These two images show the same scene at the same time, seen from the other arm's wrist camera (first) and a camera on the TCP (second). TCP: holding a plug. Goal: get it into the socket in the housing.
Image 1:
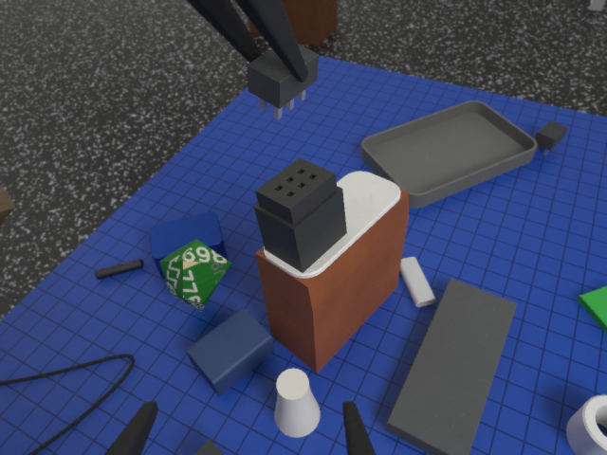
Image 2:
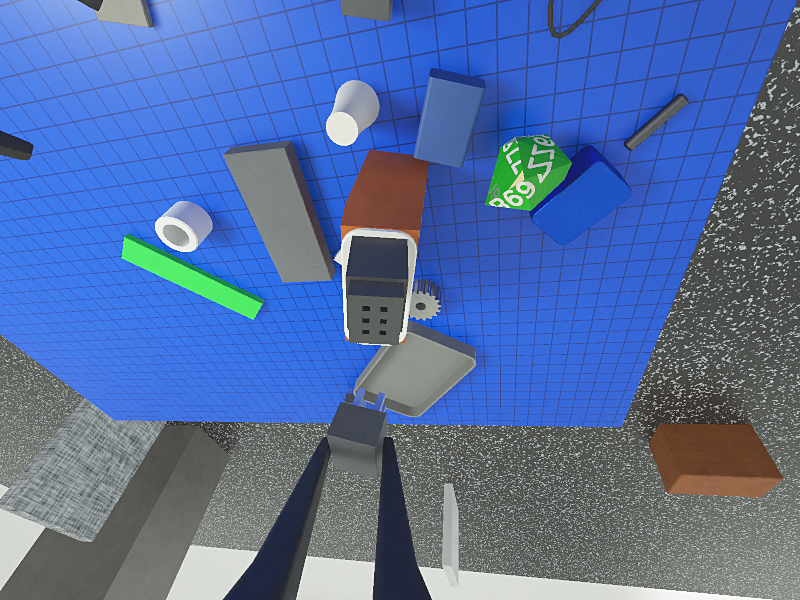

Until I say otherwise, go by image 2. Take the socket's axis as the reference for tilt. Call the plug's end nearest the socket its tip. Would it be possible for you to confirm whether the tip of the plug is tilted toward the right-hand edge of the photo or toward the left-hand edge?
It is tilted toward the right-hand edge.
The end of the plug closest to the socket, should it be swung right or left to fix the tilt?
It should be swung left.
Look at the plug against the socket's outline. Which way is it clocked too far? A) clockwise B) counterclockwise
B
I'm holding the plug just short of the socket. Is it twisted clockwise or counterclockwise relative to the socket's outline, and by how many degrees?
Counterclockwise, 4 degrees.
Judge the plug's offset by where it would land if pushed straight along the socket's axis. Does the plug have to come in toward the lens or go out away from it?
in
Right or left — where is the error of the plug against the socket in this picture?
Right
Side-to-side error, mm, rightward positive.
1 mm
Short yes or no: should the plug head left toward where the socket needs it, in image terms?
Yes
